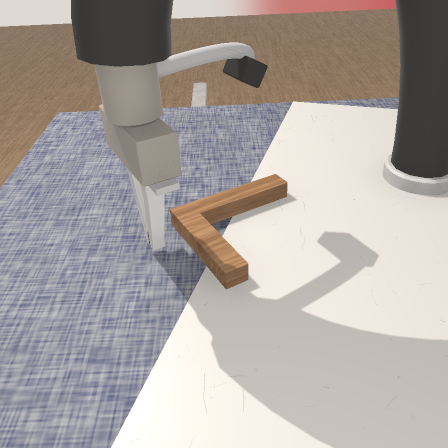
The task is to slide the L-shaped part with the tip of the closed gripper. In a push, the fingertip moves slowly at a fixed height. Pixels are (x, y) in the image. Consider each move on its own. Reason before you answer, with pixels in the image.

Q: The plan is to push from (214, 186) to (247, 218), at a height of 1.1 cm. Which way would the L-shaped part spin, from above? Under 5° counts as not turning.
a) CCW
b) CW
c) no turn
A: Center of mass: (223, 219)
Looking along the push, its line passes 2.4 cm left of the center of mass.
Pushing on the left turns it clockwise.
Answer: b

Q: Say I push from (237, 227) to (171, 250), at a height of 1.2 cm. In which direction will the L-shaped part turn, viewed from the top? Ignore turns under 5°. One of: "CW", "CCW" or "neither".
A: Center of mass: (223, 219)
Looking along the push, its line passes 2.1 cm left of the center of mass.
Pushing on the left turns it clockwise.
Answer: CW

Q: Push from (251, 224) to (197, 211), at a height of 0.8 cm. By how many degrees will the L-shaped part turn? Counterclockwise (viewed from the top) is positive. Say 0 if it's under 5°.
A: Center of mass: (223, 219)
Looking along the push, its line passes 0.6 cm right of the center of mass.
Pushing on the right turns it counterclockwise.
Answer: 12
